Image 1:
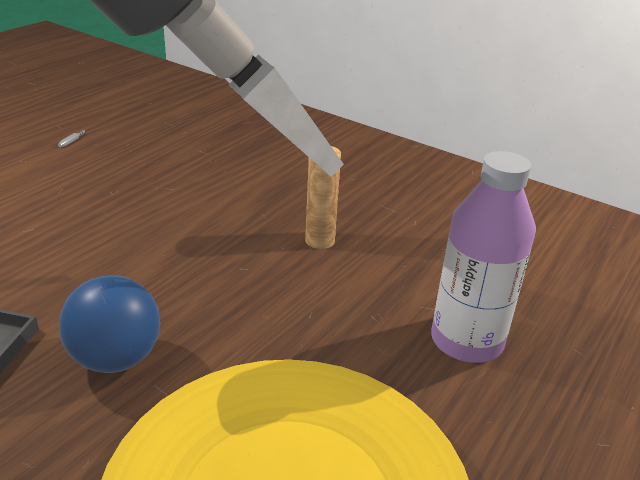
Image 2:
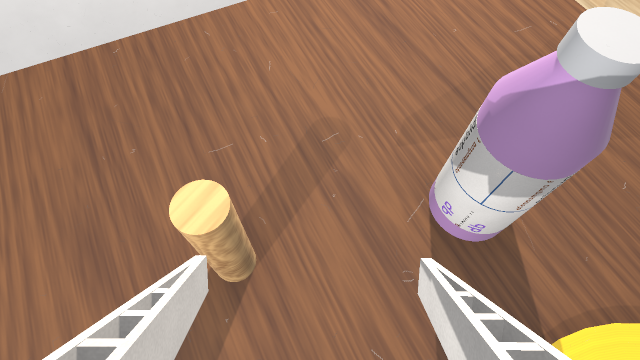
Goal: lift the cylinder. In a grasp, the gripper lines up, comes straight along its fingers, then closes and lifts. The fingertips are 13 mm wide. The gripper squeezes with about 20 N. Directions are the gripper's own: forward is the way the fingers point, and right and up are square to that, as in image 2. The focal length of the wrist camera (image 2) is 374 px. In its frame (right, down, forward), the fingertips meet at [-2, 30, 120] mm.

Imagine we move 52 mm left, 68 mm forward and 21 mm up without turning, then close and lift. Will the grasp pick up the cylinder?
No
